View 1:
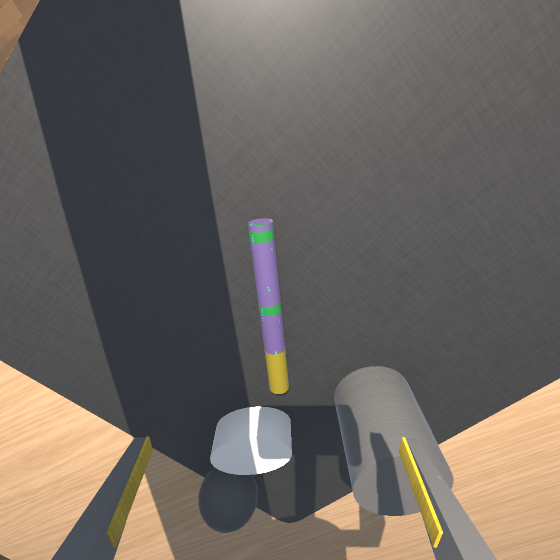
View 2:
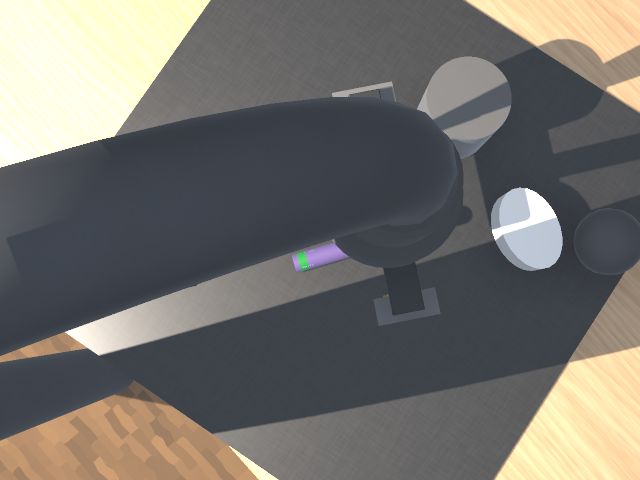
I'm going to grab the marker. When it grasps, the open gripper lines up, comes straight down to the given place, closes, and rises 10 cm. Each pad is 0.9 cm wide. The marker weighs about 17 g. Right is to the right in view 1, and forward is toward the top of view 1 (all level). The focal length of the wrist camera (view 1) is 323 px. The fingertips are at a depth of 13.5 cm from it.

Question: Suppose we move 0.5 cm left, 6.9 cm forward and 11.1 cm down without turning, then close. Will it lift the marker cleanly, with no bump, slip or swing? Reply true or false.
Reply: false
